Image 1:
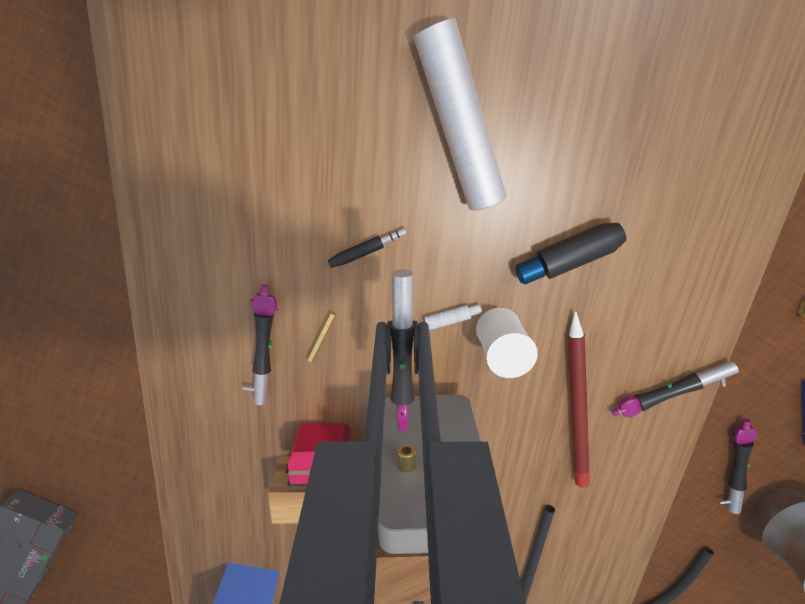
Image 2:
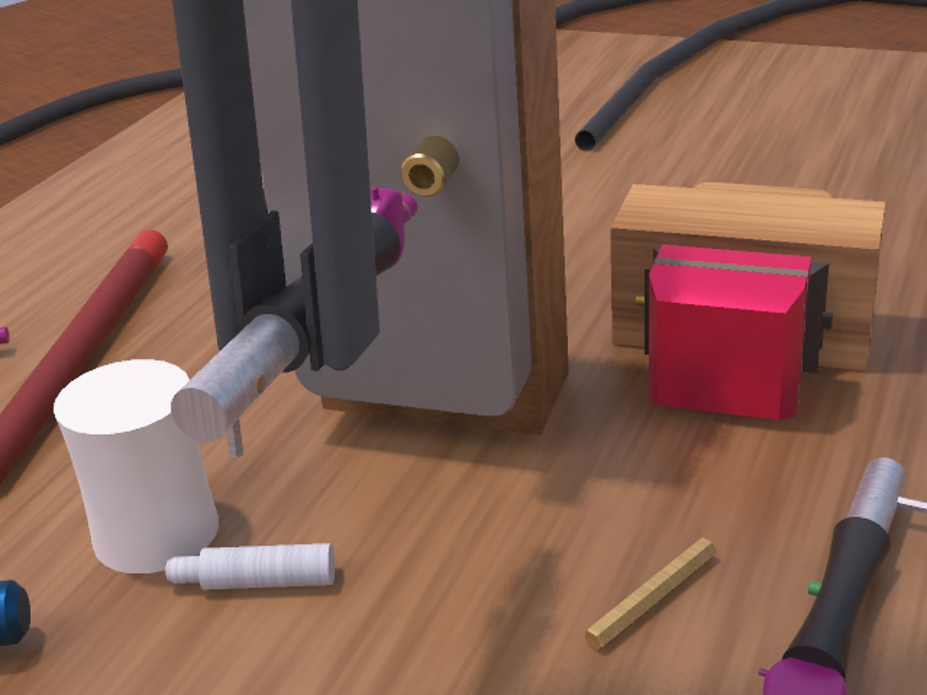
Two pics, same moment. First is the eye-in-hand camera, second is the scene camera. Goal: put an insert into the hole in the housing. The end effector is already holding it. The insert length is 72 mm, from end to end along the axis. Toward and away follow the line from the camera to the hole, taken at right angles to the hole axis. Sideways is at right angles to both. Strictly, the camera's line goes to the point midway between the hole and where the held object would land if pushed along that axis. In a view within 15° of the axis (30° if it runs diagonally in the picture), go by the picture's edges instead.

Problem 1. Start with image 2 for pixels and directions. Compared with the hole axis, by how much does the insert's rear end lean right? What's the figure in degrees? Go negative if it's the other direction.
-3
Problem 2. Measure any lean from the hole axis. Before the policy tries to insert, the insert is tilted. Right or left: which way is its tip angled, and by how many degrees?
Right, 3 degrees
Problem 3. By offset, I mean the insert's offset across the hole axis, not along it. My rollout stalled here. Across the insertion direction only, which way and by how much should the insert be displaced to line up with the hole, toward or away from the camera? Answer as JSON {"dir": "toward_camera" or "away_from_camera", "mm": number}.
{"dir": "away_from_camera", "mm": 1}
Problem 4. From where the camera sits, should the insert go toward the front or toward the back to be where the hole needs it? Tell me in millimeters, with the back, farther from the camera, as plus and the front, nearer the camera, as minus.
+1 mm
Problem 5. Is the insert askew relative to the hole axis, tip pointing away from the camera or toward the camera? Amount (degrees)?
away, 3°
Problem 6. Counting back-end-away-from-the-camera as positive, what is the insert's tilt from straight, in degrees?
-3 degrees
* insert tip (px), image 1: [402, 427]
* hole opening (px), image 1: [406, 450]
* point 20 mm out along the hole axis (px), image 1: [405, 412]
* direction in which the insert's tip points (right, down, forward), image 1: [0.00, 0.90, 0.44]
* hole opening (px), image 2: [421, 176]
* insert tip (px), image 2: [406, 205]
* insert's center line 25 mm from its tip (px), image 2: [348, 264]
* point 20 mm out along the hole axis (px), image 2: [381, 227]
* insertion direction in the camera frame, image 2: [0.30, -0.52, 0.80]
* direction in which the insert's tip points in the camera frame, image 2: [0.32, -0.45, 0.84]
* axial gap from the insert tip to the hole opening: 12 mm
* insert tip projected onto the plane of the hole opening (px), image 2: [430, 174]
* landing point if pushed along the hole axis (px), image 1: [402, 451]
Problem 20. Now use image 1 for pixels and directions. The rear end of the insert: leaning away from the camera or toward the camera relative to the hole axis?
toward
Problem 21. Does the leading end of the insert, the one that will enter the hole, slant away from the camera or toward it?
away
